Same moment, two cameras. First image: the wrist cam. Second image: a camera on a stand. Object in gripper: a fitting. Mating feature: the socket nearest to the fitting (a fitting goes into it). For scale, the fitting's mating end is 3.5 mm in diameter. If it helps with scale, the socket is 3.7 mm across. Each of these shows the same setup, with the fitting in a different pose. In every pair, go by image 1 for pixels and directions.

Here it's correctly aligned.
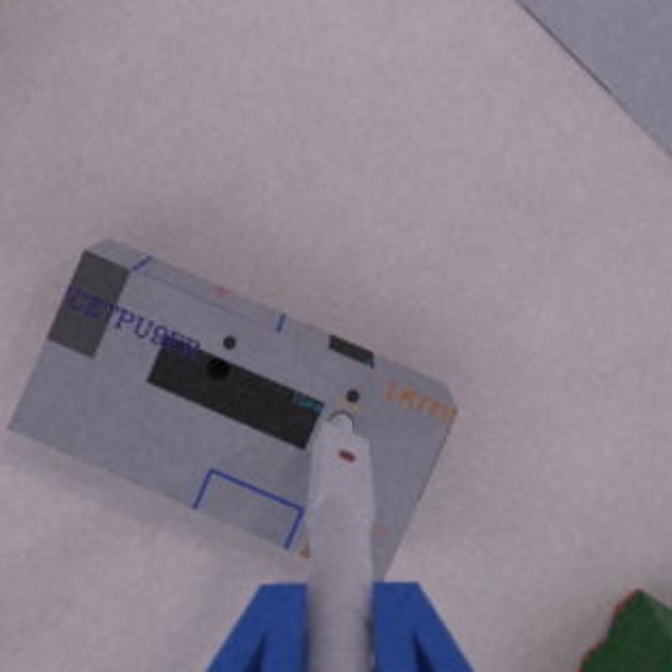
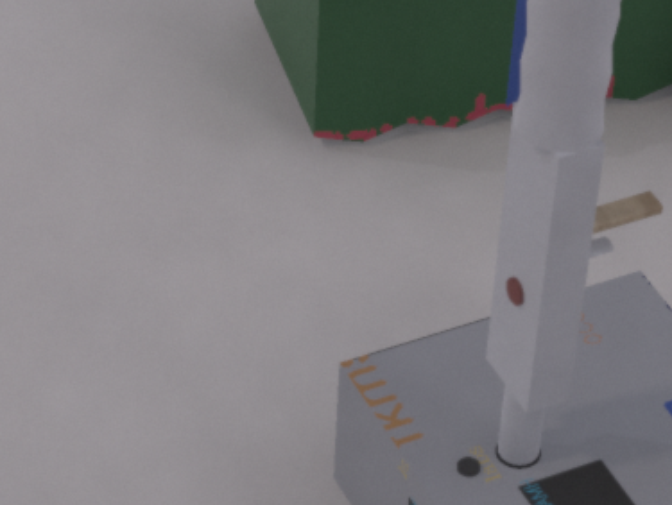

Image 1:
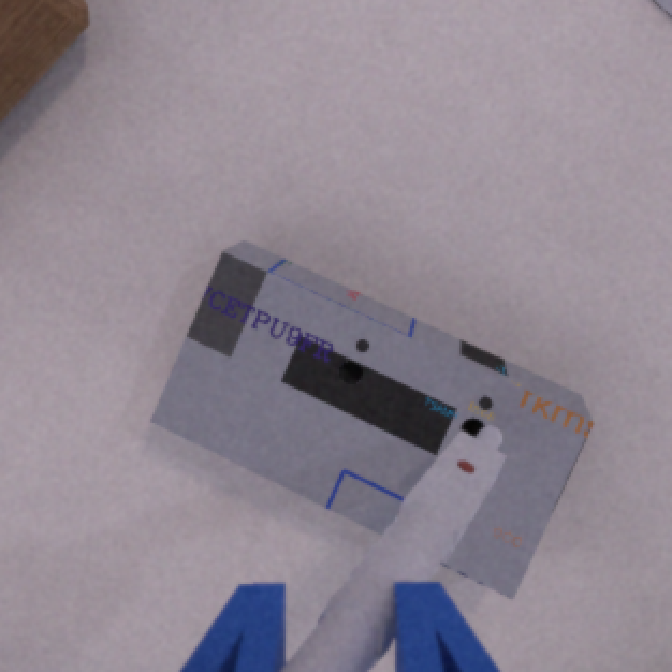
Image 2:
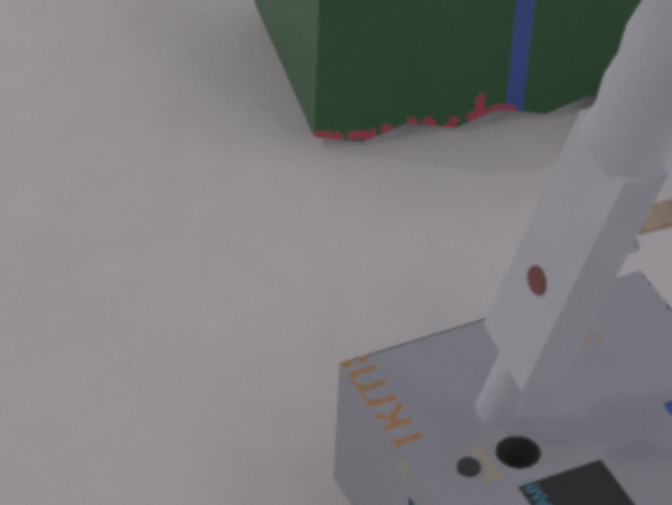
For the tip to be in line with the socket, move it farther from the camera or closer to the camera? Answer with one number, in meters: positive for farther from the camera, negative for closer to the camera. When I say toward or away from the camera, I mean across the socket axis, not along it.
0.0000

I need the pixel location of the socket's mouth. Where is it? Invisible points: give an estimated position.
(473, 430)

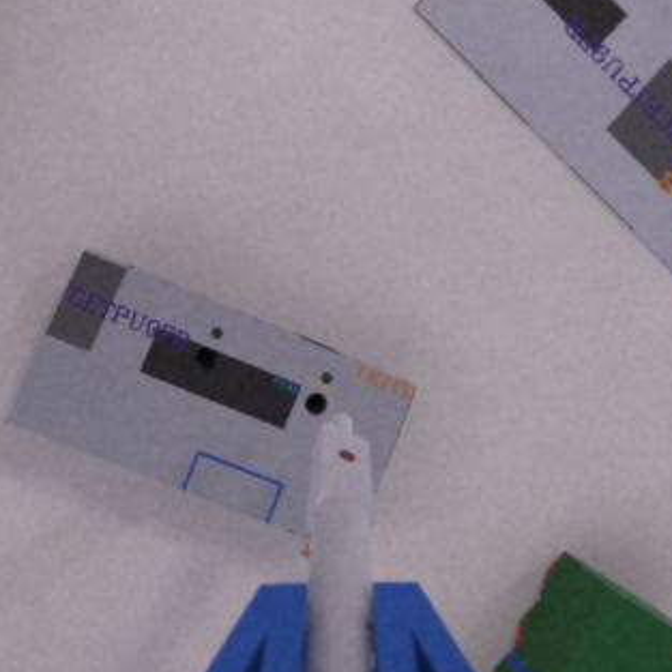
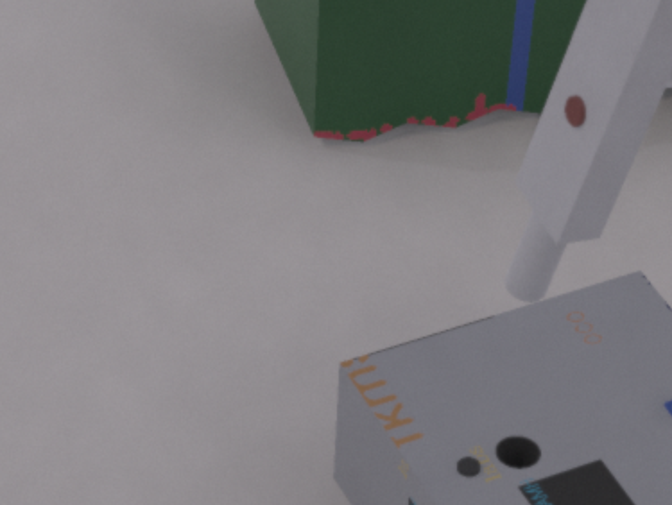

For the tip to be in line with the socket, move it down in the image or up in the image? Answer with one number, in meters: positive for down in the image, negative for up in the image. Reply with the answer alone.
0.0001

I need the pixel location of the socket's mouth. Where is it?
(316, 403)

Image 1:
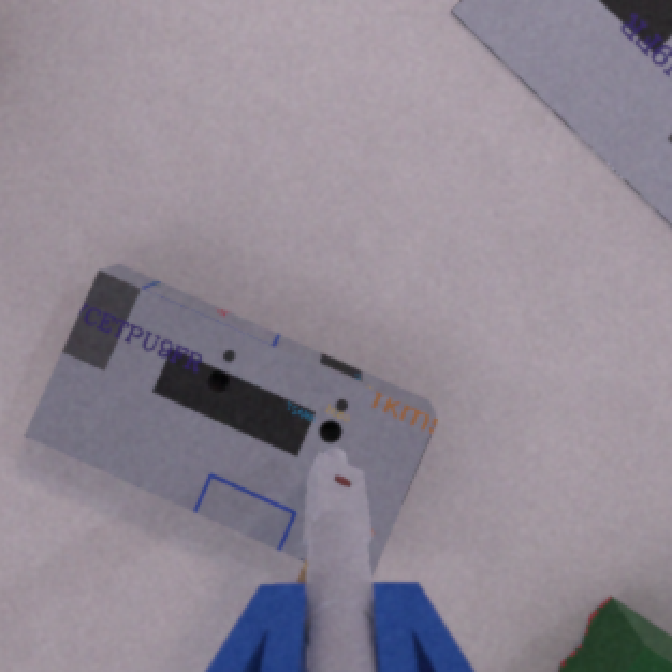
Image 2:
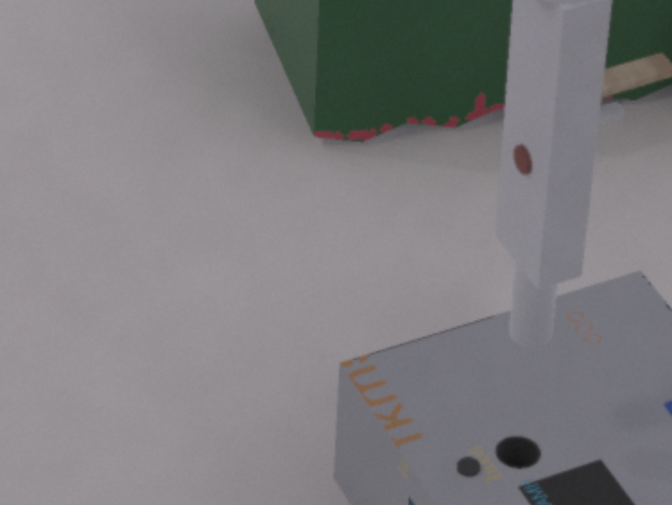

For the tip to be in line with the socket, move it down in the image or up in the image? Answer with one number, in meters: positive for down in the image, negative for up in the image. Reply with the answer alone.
-0.0010

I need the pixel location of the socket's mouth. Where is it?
(330, 431)
